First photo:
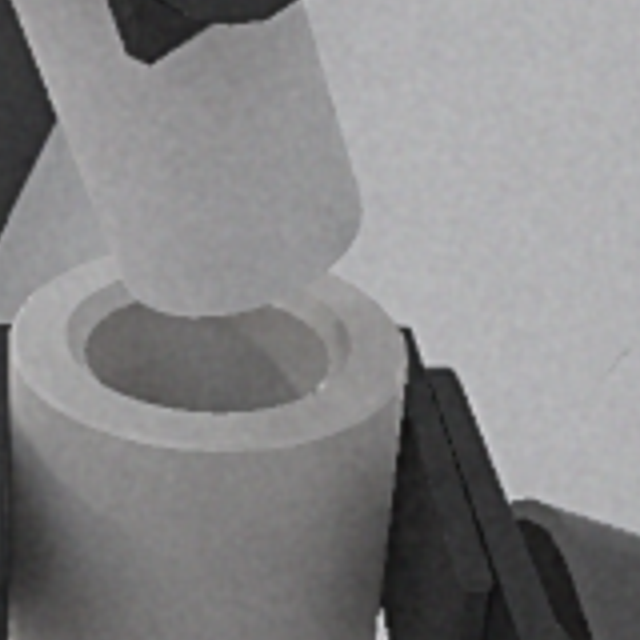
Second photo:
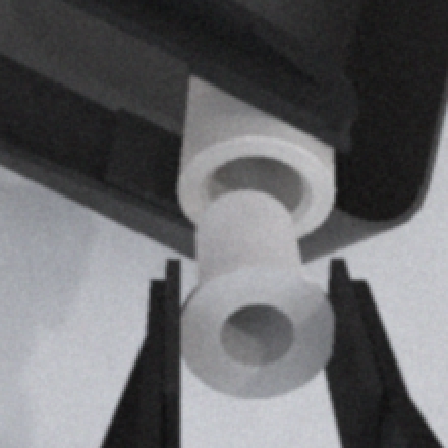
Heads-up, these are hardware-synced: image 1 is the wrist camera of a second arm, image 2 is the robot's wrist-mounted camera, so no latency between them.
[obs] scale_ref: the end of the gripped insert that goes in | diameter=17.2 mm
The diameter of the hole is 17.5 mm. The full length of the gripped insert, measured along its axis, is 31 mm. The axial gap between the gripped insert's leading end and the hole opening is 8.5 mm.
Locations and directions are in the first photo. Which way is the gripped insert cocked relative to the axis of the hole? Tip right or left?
Right
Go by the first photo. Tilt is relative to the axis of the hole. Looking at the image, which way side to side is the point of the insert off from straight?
Right
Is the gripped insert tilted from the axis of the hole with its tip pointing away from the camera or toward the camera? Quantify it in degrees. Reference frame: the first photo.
Away, 9 degrees
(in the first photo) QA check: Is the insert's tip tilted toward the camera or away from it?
The tip is tilted 9° away from the camera.
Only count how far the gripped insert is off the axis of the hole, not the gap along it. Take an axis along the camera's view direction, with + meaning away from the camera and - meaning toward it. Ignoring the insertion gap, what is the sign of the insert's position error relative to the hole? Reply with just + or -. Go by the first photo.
-
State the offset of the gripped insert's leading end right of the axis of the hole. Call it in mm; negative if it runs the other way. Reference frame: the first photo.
1.8
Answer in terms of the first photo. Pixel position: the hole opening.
[207, 335]
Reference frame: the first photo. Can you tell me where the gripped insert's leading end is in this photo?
[239, 235]
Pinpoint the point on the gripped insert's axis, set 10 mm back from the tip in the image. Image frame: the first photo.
[198, 116]
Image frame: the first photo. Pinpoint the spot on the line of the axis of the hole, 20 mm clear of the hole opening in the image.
[221, 75]
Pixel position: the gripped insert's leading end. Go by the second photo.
[244, 234]
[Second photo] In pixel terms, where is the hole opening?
[255, 196]
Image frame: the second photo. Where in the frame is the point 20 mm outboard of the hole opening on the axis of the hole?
[252, 281]
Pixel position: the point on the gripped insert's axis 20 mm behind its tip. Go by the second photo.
[252, 294]
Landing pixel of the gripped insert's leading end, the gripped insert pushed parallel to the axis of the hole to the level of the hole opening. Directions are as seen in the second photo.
[246, 199]
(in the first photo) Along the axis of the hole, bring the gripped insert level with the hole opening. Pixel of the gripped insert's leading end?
[233, 342]
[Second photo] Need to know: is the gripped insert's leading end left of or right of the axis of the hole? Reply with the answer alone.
Left
